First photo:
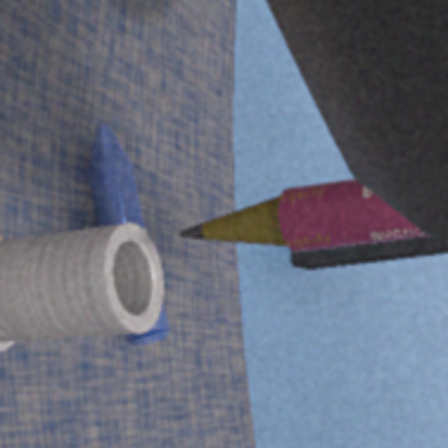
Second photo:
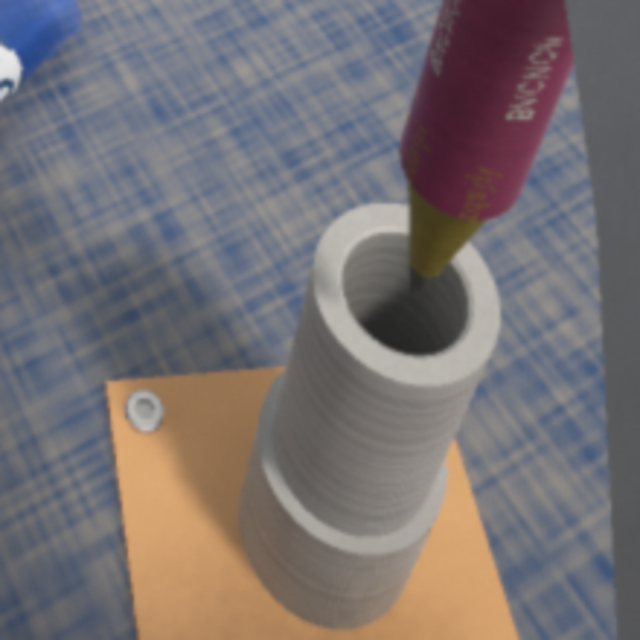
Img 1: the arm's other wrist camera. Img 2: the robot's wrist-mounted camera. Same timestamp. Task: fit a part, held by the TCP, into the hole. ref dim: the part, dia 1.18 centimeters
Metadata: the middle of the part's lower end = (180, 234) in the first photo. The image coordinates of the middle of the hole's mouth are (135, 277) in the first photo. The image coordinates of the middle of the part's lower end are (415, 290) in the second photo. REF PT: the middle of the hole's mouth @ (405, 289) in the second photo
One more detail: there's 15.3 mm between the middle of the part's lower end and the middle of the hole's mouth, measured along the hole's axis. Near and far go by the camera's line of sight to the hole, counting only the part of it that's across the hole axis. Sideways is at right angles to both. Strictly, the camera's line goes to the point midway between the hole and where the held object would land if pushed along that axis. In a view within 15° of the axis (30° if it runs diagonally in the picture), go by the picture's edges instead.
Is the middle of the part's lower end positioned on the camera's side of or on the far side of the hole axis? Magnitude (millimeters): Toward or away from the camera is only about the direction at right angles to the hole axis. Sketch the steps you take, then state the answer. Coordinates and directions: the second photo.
The second photo: leading end at (415, 290), hole at (405, 289)
The first photo: leading end at (180, 234), hole at (135, 277)
Let g be the gap along the axis, d the offset away from the second photo's camera, and s the offset to the right in the second photo
s ≈ 1.0 mm
In the second photo it looks 0.4 mm out along the axis: 0.51 g + 0.86 d = 0.4
In the first photo it looks 10.1 mm out along the axis: 0.83 g + 0.24 d - 0.51 s = 10.1
Solving: g = 15.3 mm, d = -8.6 mm
Answer: Camera's side, 8.6 mm
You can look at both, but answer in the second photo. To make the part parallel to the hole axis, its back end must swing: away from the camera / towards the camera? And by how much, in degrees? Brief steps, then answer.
Leading end at (415, 290)
30 mm back along its center line: (471, 132)
If it were straight, that would be at (470, 132)
The difference has a component of 0.1 px towards the camera
At about 8.55 px/mm, that's 0.1 / 8.55 = 0.0 mm
Its back end leans asin(0.0 / 30) = 0° that way
Answer: 0°
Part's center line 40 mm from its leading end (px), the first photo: (368, 209)
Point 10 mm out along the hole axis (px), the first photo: (174, 273)
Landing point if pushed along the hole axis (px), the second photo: (392, 356)
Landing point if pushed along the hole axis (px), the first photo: (119, 242)
